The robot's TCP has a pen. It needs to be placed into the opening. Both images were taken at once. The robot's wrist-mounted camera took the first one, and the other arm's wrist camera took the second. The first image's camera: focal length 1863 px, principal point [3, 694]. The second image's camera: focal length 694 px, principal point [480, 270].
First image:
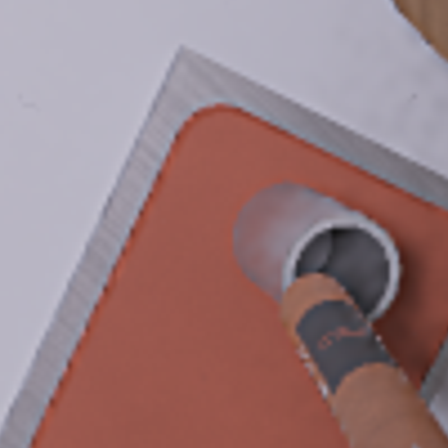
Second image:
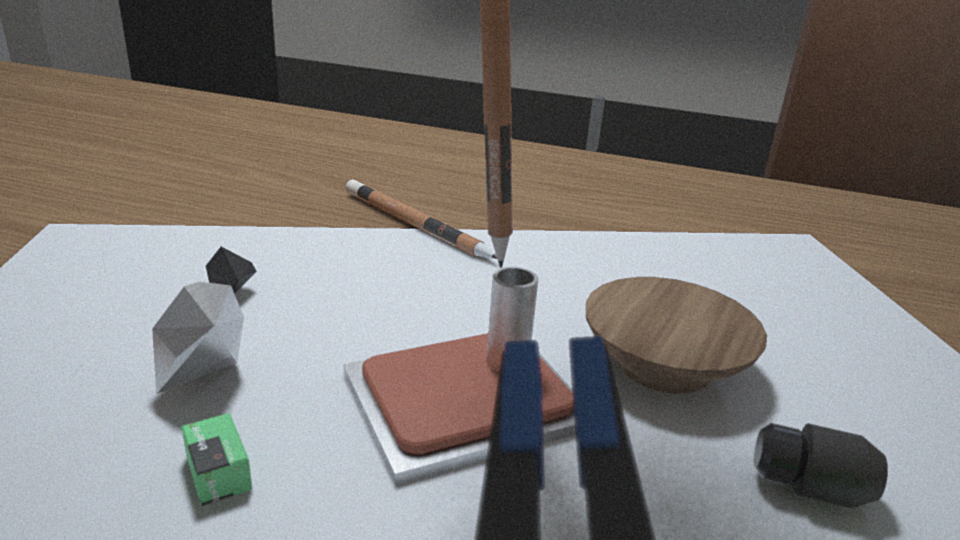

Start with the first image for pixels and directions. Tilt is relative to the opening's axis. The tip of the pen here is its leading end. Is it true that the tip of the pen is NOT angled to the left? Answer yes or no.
yes
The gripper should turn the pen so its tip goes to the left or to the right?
So the tip goes to the left.
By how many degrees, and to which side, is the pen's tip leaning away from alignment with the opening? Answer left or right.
3 degrees, right
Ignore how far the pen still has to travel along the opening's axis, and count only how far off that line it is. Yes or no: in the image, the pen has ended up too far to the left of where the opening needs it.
Yes
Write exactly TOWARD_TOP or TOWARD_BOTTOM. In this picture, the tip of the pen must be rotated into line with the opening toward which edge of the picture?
TOWARD_BOTTOM
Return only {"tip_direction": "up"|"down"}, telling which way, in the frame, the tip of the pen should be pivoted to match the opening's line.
{"tip_direction": "down"}
